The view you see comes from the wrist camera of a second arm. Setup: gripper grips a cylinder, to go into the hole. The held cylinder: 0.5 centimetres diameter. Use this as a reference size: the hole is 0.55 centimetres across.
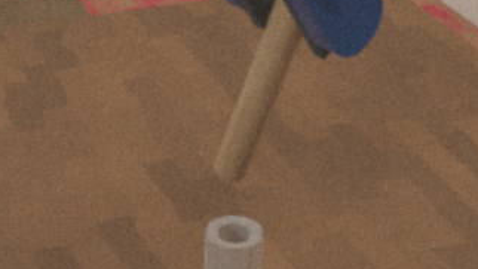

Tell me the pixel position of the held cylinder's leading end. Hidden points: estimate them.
(229, 169)

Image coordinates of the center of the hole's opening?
(234, 231)

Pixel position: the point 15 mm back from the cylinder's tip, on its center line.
(256, 101)

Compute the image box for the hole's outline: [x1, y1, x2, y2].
[216, 221, 251, 241]

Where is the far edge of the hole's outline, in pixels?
(234, 221)

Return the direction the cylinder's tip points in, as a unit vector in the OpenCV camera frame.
[-0.26, 0.68, 0.69]

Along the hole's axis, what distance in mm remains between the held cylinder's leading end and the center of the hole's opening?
12.0 mm

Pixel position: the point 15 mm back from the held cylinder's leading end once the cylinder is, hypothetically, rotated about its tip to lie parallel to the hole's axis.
(233, 80)

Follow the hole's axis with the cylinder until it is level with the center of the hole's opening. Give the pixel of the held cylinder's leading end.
(227, 235)

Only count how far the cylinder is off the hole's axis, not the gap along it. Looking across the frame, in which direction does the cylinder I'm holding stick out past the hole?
To the left.

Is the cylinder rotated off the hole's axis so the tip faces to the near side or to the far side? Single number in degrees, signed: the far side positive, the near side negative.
16

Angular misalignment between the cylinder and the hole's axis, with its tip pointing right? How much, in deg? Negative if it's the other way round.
-13

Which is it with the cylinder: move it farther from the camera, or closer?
Move it farther from the camera, 1.0 mm.
